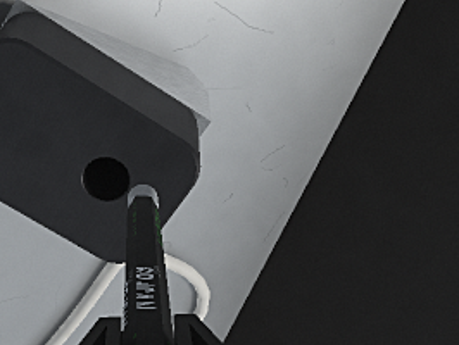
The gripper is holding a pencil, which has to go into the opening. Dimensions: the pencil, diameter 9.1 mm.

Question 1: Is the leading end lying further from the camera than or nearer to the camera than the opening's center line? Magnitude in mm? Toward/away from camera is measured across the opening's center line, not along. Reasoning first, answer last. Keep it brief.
Leading end at (142, 198), opening at (105, 179)
Gap along the axis ≈ 15.2 mm
Pushed straight in, it lands at (144, 178)
Its miss has a component of 6.8 px nearer to the camera
Scale that way ≈ 2.82 px/mm
Offset = 6.8 / 2.82 = 2.4 mm
So: Nearer, 2.4 mm
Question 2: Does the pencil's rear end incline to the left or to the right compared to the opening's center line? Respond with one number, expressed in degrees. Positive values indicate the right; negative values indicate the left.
1
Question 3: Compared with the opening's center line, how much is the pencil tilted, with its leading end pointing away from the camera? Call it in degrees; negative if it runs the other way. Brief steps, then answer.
If it were straight, the pencil would be seen about 25° from end-on
It's seen about 13° from end-on
Its rear end leans 25 - 13 = 12° nearer to the camera, so its leading end points further from the camera
So: 12
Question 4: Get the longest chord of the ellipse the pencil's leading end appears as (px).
23 px
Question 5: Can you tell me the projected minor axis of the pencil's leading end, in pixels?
22 px
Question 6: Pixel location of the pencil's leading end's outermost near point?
(144, 186)
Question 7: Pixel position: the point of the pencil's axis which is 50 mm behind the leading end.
(144, 243)
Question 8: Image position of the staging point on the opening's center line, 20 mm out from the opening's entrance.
(100, 206)
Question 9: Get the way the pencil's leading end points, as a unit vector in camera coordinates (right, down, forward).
[0.02, -0.29, 0.96]
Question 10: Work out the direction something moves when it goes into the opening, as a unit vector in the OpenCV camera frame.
[0.06, -0.49, 0.87]
